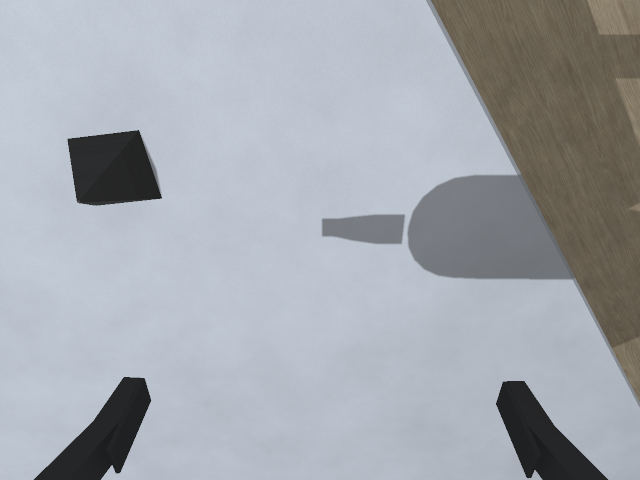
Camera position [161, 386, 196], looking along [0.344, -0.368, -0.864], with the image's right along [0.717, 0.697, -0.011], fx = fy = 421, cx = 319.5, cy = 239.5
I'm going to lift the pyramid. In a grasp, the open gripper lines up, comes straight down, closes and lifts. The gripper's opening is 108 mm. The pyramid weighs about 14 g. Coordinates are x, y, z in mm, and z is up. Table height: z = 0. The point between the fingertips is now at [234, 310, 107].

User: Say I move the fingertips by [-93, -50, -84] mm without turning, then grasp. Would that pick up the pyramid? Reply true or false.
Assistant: true

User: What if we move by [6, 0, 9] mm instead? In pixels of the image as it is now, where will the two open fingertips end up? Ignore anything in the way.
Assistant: [154, 422] and [521, 426]
